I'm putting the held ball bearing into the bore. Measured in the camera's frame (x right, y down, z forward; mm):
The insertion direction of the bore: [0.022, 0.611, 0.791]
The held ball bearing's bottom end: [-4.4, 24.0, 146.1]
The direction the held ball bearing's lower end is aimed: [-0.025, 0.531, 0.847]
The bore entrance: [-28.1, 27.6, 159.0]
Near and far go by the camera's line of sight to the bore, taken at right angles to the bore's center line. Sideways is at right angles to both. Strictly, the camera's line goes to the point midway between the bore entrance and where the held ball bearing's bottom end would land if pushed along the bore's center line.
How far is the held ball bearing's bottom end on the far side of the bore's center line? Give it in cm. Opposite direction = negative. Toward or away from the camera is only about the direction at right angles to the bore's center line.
-1.10
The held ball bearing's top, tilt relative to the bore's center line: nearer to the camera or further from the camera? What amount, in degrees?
6 deg nearer
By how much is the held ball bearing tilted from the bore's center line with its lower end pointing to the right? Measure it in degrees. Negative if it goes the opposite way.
-1
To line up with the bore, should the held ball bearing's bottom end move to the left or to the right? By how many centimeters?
2.19 cm left
